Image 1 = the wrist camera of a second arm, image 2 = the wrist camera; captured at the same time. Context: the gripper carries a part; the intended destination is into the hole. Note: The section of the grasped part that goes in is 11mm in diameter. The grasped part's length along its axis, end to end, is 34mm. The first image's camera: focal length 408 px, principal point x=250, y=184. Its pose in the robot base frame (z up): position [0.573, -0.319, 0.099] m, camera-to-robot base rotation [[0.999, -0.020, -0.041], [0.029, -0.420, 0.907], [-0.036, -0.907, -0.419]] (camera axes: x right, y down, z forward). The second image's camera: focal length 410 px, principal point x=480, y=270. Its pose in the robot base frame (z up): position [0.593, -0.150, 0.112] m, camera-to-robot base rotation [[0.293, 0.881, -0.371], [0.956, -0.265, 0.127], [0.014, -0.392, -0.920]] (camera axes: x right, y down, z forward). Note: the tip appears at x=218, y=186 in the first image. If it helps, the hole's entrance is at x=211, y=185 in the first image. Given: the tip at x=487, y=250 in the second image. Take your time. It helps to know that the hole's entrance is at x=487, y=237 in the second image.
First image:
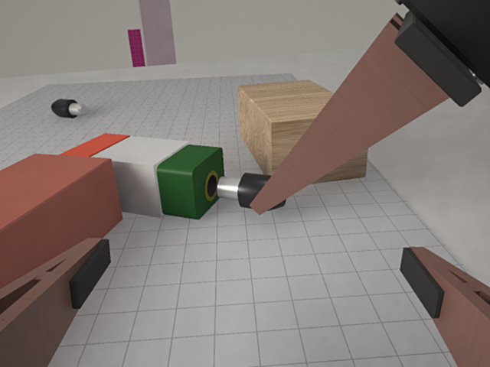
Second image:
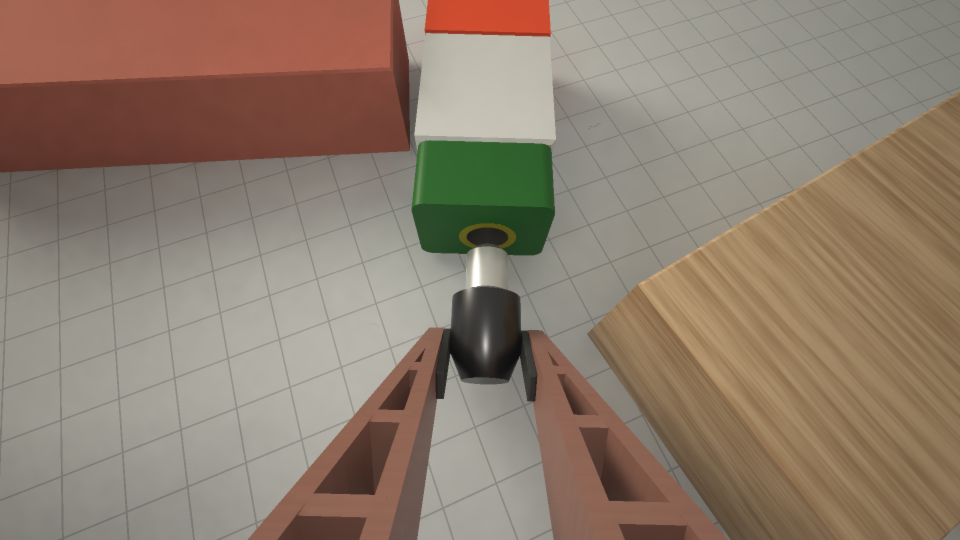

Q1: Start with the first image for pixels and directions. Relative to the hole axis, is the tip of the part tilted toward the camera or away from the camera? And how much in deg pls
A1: 0 deg
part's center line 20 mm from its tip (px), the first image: x=255, y=191
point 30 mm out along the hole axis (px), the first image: x=267, y=193
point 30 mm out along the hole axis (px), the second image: x=485, y=346
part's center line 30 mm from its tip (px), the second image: x=485, y=362
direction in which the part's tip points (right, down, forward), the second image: [0.02, -0.92, 0.39]
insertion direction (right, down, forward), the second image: [0.02, -0.92, 0.39]
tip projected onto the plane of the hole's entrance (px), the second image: x=487, y=237
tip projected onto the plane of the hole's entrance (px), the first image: x=211, y=185
